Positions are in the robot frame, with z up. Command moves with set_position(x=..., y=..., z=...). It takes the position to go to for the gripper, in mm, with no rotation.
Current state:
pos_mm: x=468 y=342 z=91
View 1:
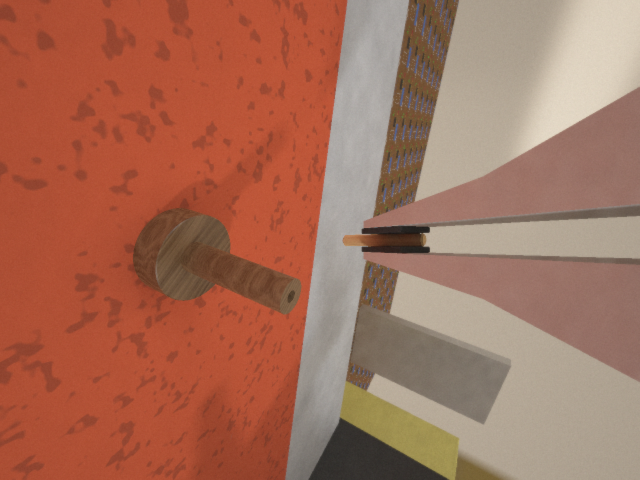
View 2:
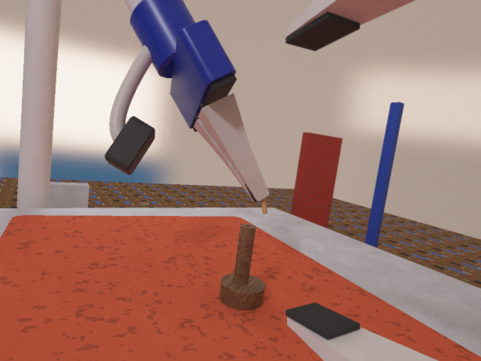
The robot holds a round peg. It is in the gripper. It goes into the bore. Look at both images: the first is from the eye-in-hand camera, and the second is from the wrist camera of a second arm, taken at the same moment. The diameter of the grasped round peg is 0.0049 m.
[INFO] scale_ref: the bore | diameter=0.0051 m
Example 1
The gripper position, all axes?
x=468 y=342 z=91
